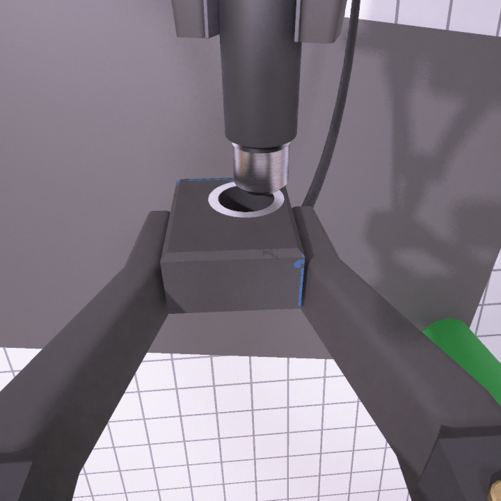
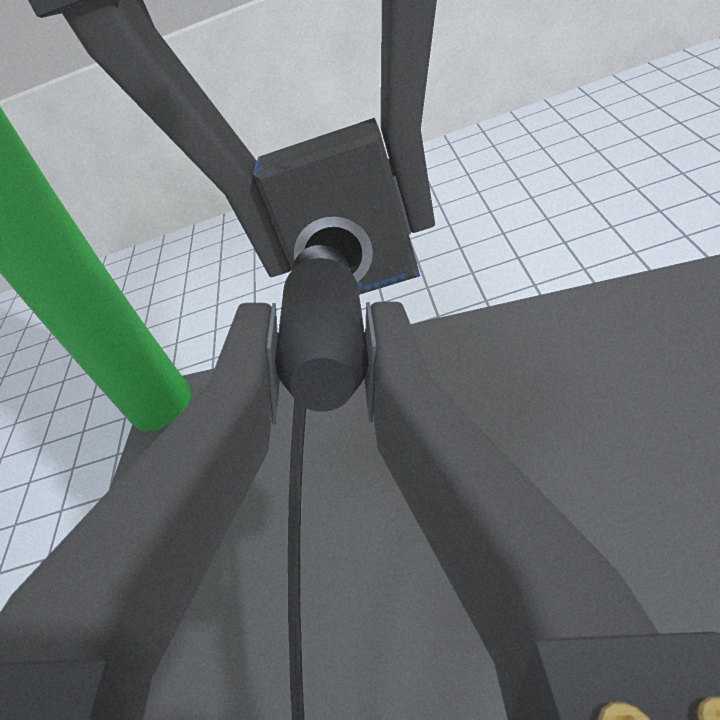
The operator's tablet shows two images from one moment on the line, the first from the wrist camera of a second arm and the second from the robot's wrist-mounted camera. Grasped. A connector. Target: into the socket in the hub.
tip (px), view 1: (260, 186)
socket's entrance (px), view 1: (246, 197)
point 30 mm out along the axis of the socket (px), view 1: (244, 71)
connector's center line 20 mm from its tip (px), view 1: (260, 106)
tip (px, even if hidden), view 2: (320, 269)
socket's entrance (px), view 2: (333, 254)
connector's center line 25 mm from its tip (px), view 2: (321, 316)
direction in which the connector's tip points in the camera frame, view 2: [-0.06, -0.50, 0.86]
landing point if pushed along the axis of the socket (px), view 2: (320, 264)
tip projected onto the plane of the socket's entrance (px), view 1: (260, 194)

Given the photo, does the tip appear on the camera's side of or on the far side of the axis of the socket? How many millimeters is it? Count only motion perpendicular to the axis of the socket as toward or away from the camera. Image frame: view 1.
far side, 1.8 mm

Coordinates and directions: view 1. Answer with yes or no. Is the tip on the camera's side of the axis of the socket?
no

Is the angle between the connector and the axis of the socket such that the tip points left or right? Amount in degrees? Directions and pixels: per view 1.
right, 1°

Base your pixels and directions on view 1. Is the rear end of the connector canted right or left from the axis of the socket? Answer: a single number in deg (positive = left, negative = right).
1

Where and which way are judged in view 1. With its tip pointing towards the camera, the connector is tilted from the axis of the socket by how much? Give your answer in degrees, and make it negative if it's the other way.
-2

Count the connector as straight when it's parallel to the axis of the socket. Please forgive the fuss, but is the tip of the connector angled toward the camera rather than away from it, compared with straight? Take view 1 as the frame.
No

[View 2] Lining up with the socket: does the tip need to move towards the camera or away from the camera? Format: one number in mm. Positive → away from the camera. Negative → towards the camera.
-2.6

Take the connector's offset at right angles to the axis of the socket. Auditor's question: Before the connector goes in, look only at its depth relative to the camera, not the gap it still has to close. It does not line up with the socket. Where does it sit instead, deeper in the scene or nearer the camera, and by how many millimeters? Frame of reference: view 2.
Deeper in the scene, 2.6 mm
